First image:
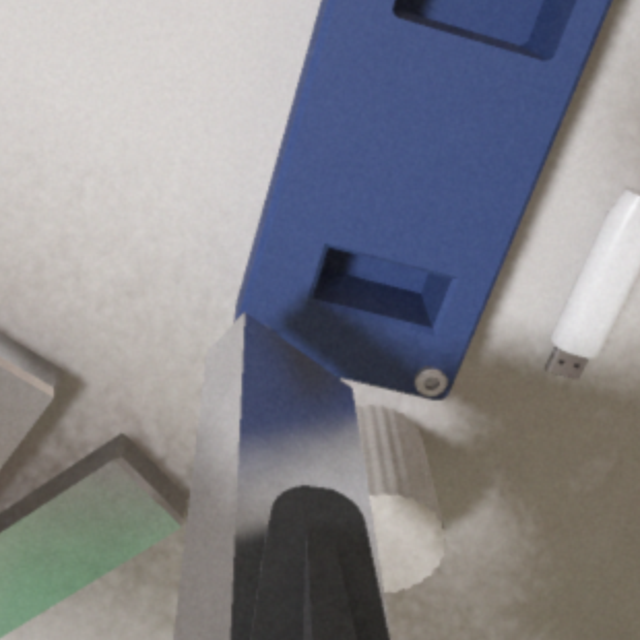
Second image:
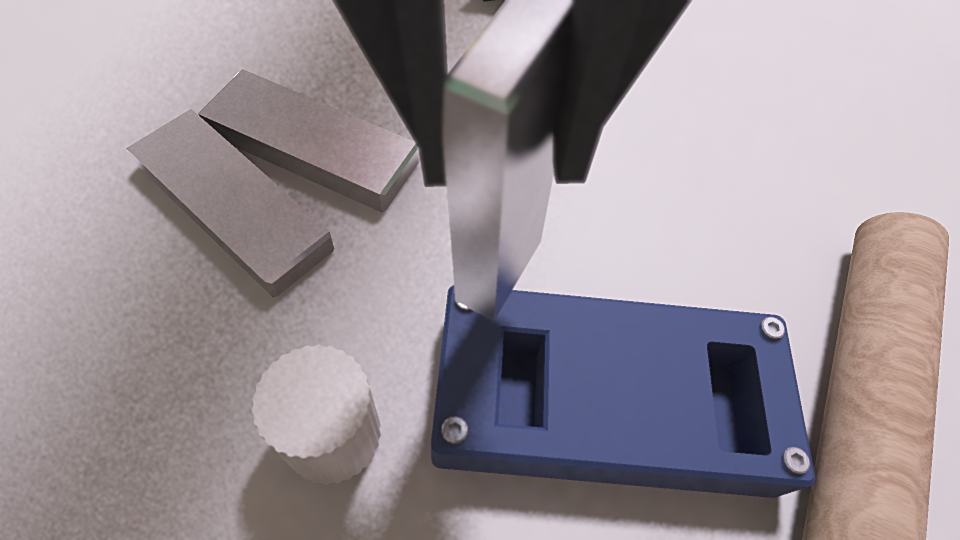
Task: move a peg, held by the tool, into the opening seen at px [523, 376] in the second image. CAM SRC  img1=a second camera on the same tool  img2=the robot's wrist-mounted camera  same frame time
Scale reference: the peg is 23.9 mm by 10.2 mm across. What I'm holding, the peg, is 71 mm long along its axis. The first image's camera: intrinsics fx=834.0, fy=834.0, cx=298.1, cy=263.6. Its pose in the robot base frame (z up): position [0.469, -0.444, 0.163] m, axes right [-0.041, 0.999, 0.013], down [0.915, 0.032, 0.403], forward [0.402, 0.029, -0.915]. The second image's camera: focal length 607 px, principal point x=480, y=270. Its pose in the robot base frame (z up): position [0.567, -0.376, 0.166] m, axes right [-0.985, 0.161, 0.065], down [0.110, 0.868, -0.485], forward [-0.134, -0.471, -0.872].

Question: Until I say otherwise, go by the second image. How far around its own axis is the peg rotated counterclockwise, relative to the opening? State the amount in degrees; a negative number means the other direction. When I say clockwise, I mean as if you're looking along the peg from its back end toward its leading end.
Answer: -25
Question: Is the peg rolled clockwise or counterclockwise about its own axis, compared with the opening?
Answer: clockwise
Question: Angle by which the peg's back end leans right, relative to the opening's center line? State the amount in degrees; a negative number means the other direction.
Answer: -3
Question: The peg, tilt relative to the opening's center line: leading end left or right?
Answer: right
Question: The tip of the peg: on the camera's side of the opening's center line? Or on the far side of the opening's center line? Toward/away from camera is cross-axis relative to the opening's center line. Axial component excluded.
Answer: far side
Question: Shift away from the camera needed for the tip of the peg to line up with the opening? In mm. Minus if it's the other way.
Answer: -15.5
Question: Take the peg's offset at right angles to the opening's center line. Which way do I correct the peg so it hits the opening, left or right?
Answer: right
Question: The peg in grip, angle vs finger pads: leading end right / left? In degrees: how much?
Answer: 0°
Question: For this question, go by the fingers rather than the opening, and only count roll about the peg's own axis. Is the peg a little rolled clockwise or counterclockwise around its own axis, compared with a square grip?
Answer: clockwise
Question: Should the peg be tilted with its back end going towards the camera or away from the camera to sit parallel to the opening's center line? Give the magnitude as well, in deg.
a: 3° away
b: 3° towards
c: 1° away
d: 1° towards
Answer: a
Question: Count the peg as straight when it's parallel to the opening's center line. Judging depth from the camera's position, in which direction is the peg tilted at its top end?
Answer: Toward the camera's position
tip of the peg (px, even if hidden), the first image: x=280, y=366
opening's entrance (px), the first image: x=382, y=290
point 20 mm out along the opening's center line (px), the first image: x=394, y=341
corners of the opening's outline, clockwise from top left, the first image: x=328, y=248, x=453, y=280, x=433, y=330, x=311, y=300
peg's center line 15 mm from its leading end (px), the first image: x=282, y=421
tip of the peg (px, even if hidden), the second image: x=499, y=273
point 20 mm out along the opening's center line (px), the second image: x=534, y=346
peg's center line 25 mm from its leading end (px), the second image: x=503, y=217
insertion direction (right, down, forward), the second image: [-0.06, 0.49, 0.87]
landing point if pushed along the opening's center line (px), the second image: x=491, y=310
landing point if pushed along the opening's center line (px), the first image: x=281, y=310
